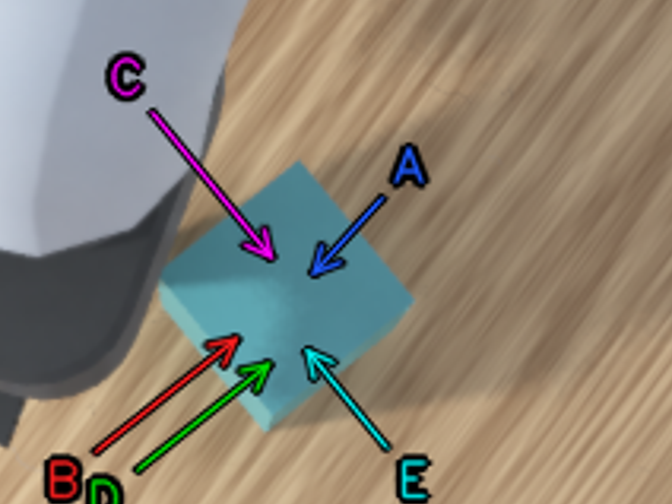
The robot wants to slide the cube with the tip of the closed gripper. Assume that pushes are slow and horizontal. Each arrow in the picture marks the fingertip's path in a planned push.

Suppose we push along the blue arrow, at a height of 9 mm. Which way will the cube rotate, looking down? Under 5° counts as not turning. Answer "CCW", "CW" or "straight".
straight
